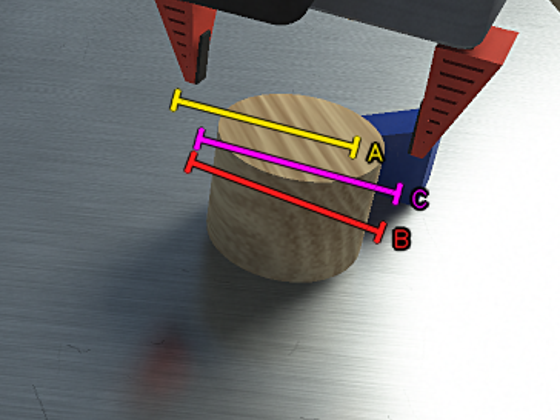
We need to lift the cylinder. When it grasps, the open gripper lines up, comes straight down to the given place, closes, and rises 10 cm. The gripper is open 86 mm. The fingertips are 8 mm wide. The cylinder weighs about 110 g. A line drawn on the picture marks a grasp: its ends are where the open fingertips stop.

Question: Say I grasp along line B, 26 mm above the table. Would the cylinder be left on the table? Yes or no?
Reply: No
